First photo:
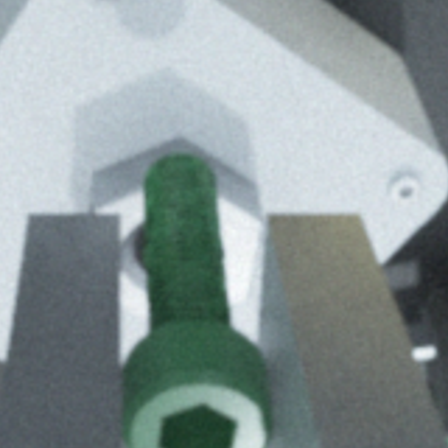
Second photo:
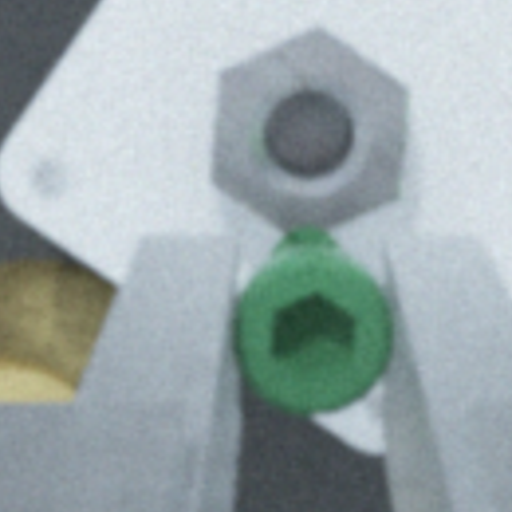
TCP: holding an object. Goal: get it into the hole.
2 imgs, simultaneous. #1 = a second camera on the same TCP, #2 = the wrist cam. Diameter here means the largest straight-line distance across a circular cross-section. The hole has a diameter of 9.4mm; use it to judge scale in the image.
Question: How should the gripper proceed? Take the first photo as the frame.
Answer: Shift the object 1 mm to the left and 13 mm away from the viewer. Then guide it straight in.
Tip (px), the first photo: (179, 182)
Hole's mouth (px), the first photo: (172, 256)
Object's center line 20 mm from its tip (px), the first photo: (187, 296)
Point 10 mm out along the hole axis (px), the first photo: (175, 309)
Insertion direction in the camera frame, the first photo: [0.00, -0.64, 0.77]
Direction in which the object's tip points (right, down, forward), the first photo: [0.00, -0.64, 0.77]
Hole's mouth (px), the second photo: (309, 135)
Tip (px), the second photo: (307, 265)
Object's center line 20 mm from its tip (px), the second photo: (310, 298)
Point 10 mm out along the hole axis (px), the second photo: (310, 141)
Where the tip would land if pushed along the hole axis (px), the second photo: (307, 259)
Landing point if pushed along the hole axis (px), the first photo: (177, 161)
